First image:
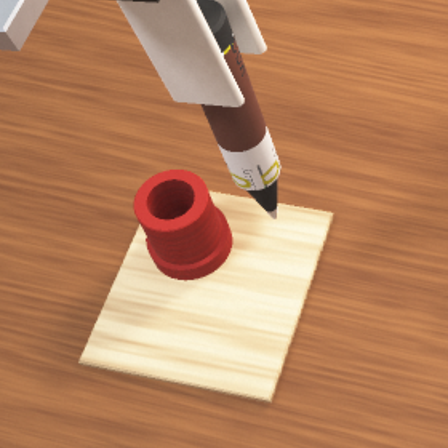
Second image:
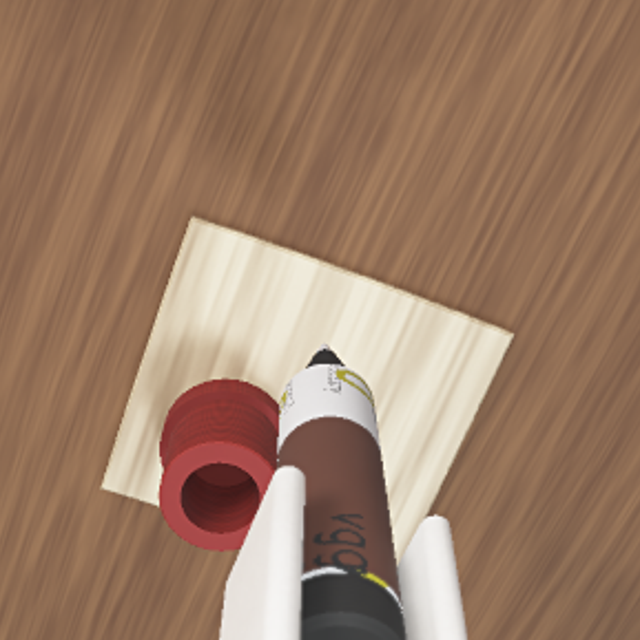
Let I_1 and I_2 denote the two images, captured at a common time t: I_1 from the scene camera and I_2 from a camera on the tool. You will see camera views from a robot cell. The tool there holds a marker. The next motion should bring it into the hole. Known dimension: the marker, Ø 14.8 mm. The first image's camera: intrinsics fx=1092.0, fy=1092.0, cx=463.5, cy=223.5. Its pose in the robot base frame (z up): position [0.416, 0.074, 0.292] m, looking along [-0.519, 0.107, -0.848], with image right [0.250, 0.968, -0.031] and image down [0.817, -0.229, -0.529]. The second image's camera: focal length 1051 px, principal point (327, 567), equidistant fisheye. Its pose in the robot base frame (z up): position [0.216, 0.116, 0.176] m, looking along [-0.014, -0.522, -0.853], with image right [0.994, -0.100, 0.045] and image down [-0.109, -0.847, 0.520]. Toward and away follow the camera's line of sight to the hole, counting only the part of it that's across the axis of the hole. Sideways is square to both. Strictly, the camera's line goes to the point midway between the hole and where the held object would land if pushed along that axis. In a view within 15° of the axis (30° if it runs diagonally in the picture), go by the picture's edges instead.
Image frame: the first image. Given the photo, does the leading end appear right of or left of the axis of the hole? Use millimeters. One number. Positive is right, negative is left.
+28.9
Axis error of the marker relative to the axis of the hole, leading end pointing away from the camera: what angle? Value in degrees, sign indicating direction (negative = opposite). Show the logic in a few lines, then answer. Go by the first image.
Leading end at (274, 217)
50 mm back along its center line: (236, 119)
If it were straight, that would be at (243, 122)
The difference has a component of 4.9 px away from the camera
At about 2.78 px/mm, that's 4.9 / 2.78 = 1.8 mm
Its tail end leans asin(1.8 / 50) = 2° that way, so its leading end points towards the camera
So: -2
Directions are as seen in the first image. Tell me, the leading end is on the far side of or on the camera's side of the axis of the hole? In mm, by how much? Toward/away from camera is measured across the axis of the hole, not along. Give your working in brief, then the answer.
The first image: leading end at (274, 217), hole at (170, 199)
The second image: leading end at (324, 347), hole at (220, 498)
Let g be the gap along the axis, d the offset away from the first image's camera, and s the offset to the right in the first image
s ≈ 28.9 mm
In the first image it looks -18.5 mm out along the axis: 0.6 g + 0.8 d - 0.05 s = -18.5
In the second image it looks 15.7 mm across the axis (right is positive): -0.92 d - 0.4 s = 15.7
Solving: g = 11.1 mm, d = -29.6 mm
So: Camera's side, 29.6 mm
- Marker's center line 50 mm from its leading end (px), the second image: (330, 481)
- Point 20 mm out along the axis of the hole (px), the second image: (215, 548)
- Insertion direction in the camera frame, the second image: [-0.05, -0.52, 0.85]
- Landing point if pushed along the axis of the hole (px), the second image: (322, 328)
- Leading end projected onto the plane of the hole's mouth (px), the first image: (280, 235)
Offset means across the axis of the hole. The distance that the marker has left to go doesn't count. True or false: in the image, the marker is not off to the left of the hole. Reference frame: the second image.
True
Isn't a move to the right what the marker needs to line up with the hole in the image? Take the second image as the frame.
No
